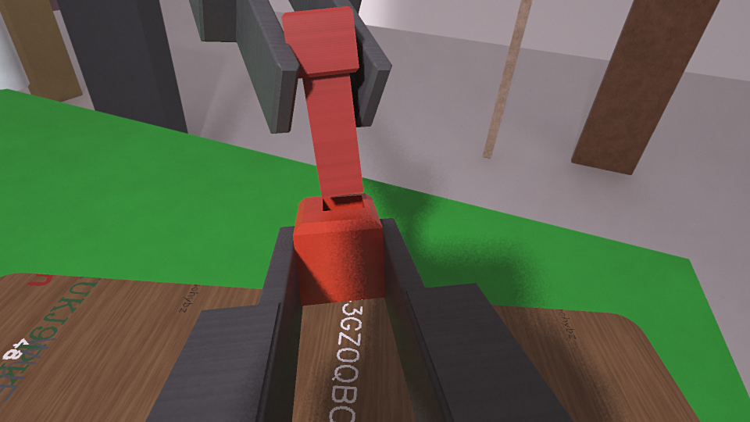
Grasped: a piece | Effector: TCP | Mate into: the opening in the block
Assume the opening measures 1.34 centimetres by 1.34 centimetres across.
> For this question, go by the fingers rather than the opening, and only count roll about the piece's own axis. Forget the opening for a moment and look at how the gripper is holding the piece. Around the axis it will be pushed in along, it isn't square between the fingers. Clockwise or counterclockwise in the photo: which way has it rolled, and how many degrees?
clockwise, 21 degrees

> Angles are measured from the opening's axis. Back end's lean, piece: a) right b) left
b

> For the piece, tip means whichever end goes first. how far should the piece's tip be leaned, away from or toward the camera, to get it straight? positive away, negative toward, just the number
-2°

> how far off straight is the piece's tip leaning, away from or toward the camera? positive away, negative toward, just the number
+2°
